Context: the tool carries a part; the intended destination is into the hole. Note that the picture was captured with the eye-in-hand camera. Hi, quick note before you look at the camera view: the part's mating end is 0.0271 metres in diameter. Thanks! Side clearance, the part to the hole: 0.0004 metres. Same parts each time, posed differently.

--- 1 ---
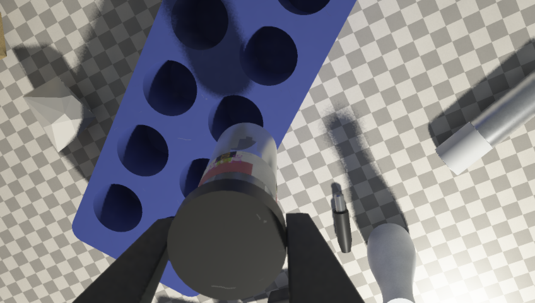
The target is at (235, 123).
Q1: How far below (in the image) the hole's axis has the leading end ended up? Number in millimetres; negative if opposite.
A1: 6.0
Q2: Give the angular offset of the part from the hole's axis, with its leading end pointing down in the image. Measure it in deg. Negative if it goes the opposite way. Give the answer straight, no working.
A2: 1

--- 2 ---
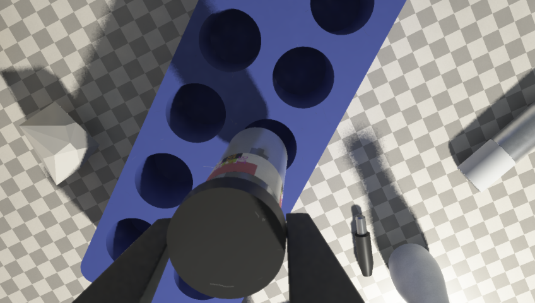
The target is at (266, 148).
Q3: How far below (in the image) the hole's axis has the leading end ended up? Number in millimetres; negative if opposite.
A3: 0.4
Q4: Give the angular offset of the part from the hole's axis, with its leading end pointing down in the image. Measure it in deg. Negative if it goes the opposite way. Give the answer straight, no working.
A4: 1

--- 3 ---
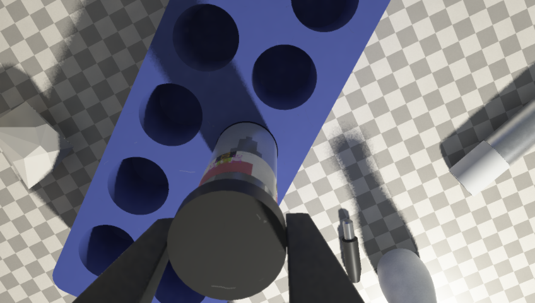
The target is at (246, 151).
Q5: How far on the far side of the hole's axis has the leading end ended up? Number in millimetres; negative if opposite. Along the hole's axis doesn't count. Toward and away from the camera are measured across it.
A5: 0.0
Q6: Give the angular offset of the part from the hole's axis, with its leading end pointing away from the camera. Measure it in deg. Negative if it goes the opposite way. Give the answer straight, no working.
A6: 0

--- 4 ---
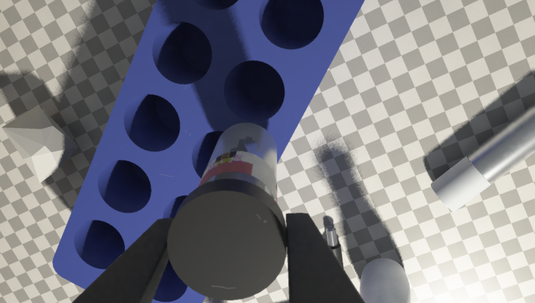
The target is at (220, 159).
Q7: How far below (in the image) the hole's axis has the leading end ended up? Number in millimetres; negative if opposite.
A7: -7.9
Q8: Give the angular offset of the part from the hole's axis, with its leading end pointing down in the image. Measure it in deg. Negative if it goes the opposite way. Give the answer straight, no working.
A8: 1
